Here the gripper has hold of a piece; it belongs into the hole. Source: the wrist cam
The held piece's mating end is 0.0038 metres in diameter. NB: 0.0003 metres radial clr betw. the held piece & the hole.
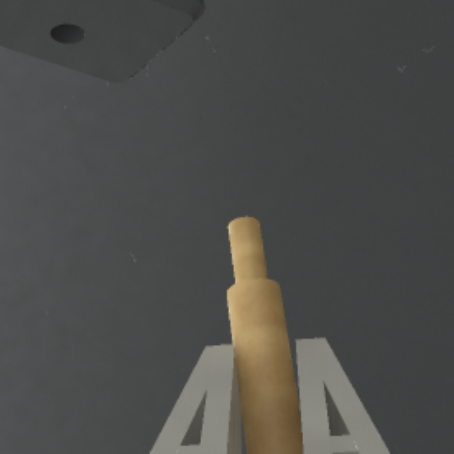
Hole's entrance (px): (67, 34)
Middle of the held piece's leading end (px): (243, 224)
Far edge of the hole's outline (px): (69, 43)
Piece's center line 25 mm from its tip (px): (274, 437)
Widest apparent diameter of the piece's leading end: 31 px
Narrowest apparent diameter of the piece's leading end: 15 px
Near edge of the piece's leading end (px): (244, 216)
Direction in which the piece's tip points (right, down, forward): [-0.11, -0.77, 0.63]
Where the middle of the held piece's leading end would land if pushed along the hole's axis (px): (234, 68)
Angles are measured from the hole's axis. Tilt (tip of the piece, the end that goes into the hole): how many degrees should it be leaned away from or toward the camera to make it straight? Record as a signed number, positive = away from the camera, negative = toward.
-4.9°
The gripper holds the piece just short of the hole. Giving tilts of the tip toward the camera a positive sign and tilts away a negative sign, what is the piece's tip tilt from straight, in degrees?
-4.9°
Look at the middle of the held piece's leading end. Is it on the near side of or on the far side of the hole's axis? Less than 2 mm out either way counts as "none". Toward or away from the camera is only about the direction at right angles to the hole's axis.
Far side
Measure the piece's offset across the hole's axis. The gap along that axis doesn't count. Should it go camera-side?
Yes.
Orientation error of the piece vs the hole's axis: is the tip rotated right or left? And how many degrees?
Left, 3.9°
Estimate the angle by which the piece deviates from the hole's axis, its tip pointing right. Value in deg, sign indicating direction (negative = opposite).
-3.9
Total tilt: 6.3°
